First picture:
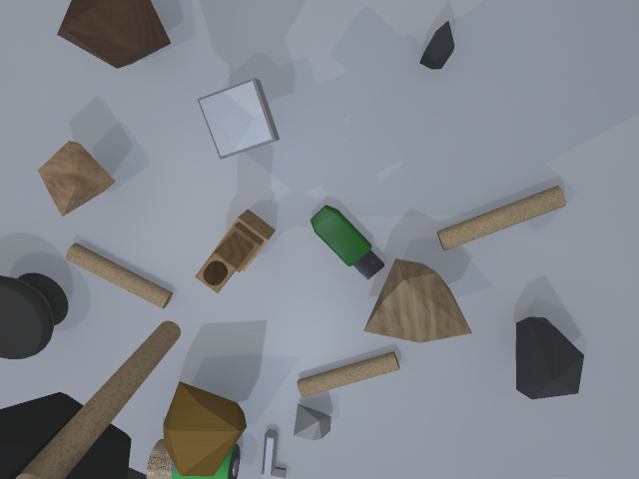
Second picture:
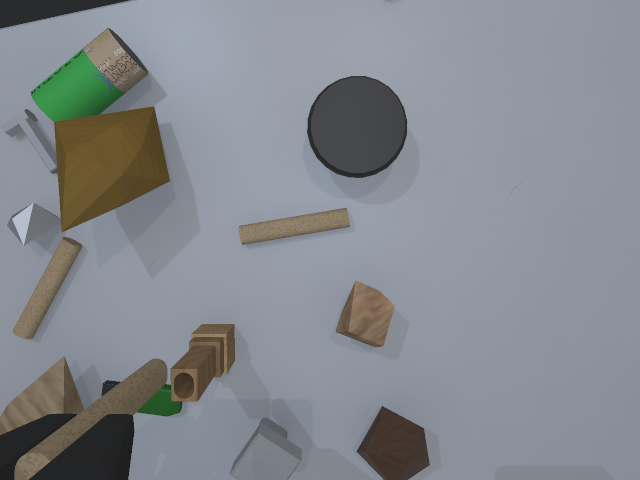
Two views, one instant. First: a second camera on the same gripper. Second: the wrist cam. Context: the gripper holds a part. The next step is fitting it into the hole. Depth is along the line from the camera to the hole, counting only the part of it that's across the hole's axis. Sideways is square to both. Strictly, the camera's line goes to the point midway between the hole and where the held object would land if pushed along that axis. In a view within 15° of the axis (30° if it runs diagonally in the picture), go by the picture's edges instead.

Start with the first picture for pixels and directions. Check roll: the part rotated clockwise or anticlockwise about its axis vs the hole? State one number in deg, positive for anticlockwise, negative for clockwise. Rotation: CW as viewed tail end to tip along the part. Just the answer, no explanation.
0

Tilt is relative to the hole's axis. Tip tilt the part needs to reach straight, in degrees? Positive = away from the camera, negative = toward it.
+3°

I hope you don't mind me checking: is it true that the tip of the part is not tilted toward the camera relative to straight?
No

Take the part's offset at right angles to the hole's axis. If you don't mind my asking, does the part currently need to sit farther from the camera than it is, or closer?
closer

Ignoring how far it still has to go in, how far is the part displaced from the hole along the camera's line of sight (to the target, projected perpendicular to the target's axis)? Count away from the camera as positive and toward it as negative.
+15.8 mm
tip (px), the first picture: (168, 333)
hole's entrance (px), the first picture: (215, 273)
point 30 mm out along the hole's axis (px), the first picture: (184, 307)
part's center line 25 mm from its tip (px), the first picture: (126, 380)
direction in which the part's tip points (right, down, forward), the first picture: [0.11, -0.32, 0.94]
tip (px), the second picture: (156, 373)
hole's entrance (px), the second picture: (183, 385)
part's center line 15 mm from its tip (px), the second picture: (136, 390)
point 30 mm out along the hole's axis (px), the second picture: (153, 423)
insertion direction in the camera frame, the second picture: [0.00, -0.06, 1.00]
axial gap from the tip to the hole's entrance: 25.1 mm
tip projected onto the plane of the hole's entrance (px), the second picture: (181, 349)
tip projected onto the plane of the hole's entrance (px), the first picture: (195, 301)
